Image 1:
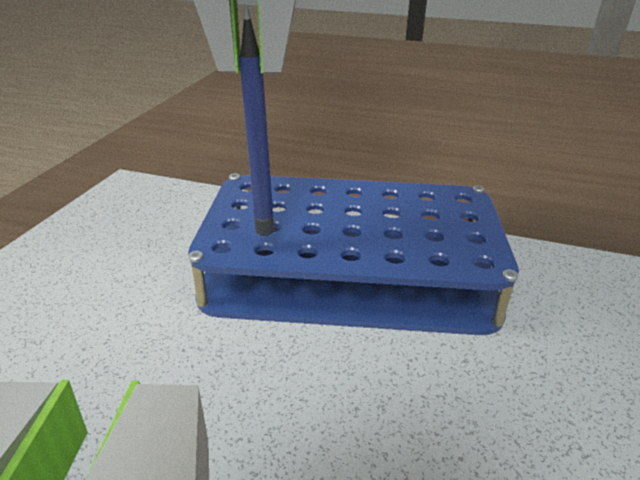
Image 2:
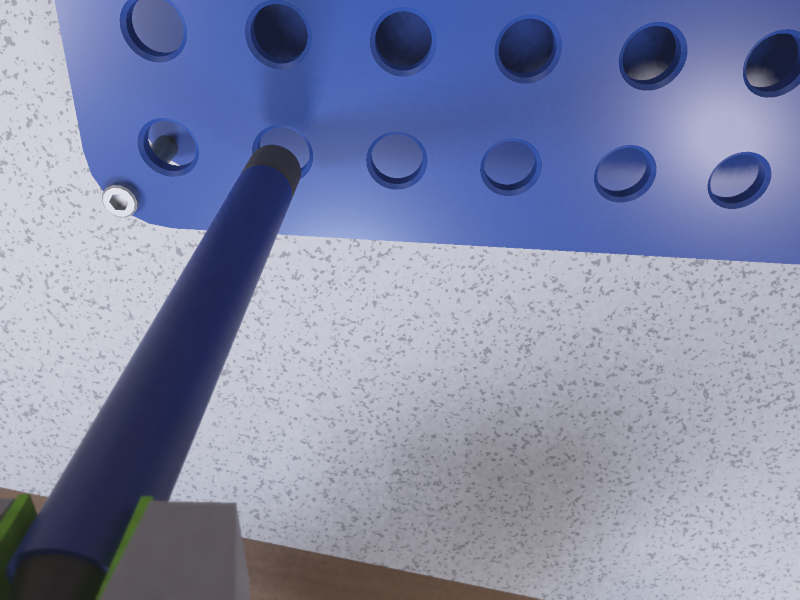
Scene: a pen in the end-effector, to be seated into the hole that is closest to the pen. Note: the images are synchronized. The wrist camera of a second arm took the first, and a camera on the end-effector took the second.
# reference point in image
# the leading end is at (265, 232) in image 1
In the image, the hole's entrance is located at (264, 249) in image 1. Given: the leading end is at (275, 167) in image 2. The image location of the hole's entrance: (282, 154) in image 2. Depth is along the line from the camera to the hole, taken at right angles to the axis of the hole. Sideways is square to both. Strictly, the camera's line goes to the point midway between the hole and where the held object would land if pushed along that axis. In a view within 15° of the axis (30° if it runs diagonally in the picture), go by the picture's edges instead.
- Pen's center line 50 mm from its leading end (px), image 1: (256, 124)
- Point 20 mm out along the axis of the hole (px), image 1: (262, 210)
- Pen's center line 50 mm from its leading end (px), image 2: (181, 357)
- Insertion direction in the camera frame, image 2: [0.03, -0.53, 0.85]
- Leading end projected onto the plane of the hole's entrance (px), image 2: (284, 148)
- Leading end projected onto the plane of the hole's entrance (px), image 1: (265, 247)
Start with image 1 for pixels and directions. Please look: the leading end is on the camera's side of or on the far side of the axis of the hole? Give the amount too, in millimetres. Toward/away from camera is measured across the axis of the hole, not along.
Far side, 0.9 mm
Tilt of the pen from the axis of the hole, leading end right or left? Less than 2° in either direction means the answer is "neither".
neither
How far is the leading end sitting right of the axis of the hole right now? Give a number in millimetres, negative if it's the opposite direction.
0.5
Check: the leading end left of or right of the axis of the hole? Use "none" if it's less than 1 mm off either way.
none
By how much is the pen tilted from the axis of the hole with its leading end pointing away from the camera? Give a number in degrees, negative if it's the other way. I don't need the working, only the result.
0
